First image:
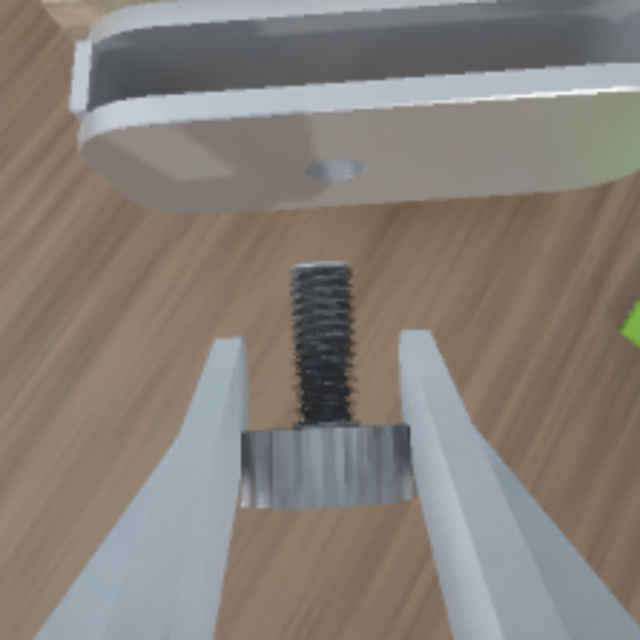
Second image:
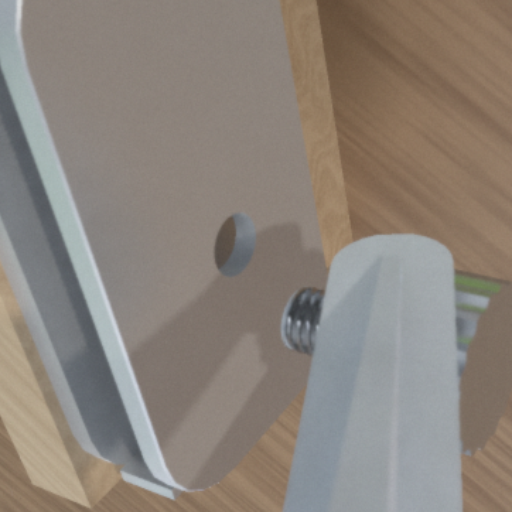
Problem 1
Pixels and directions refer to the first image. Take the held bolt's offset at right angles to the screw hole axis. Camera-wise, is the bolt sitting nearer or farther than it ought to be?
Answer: nearer
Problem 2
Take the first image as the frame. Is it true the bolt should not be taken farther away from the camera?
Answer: No
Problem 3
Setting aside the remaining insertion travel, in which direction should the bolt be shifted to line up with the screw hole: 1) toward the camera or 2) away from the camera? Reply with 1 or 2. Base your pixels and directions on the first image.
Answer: 2
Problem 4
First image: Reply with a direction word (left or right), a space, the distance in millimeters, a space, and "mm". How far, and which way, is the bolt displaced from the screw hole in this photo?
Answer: left 3.8 mm
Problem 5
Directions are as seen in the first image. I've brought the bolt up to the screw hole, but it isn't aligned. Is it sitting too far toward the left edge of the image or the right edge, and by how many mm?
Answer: The left edge, 3.8 mm
